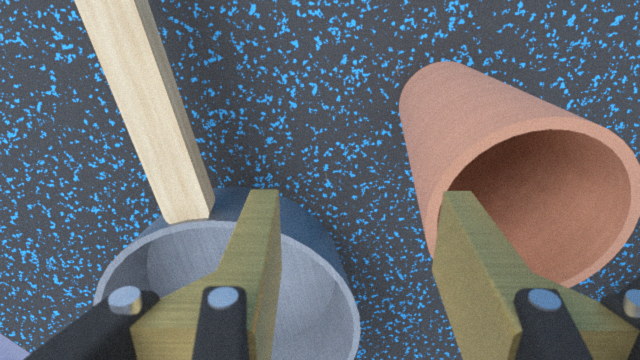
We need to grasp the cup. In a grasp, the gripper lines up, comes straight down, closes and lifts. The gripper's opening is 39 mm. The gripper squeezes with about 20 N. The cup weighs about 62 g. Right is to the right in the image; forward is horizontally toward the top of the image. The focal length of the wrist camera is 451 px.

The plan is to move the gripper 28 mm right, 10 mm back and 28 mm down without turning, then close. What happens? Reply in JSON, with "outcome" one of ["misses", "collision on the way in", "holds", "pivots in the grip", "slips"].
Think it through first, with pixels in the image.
Open fingertips: (376, 209) and (500, 210)
Their height above the table: 106 mm
Way in: clear.
The fingers overlap it by 7 mm from their tips.
Width at the pads: 6 mm
Once gripped, the pads press on it about 15° from head-on.
Weight: about 62 g
Center of mass: (473, 145), 29 mm horizontally from the middle of where it's gripped
The pads can hold that.
Answer: {"outcome": "holds"}
